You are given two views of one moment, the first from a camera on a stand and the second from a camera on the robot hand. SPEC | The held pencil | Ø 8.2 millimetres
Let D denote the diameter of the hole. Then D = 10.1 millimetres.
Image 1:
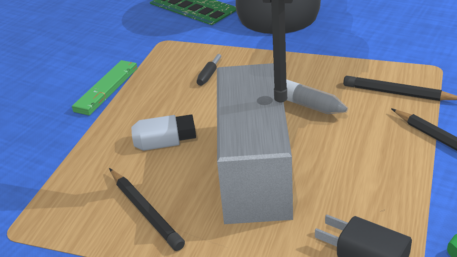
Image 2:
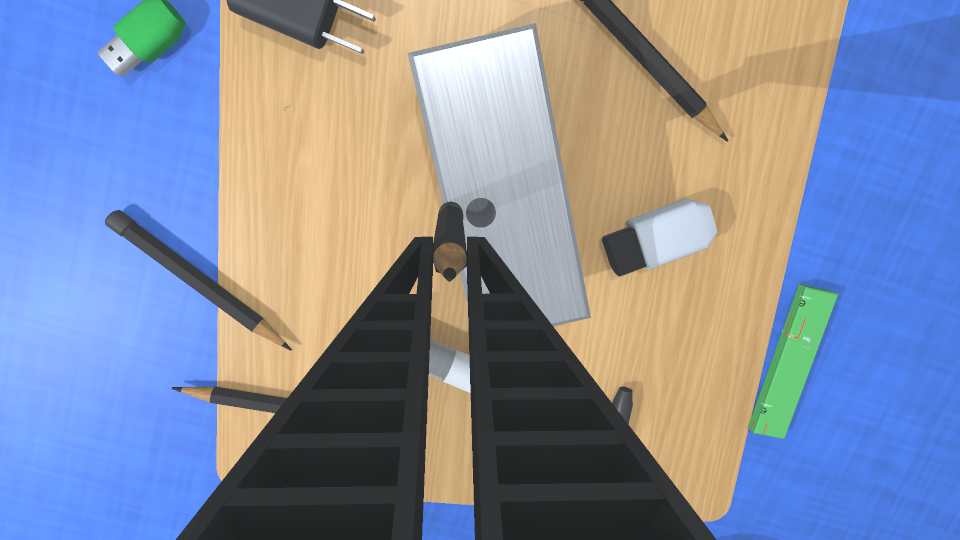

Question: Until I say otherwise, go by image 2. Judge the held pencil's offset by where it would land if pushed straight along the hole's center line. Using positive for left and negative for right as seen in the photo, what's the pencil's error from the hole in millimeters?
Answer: +10 mm
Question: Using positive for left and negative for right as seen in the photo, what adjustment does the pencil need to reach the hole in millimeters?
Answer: -10 mm
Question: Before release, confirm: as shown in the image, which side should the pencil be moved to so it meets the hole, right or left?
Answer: Right
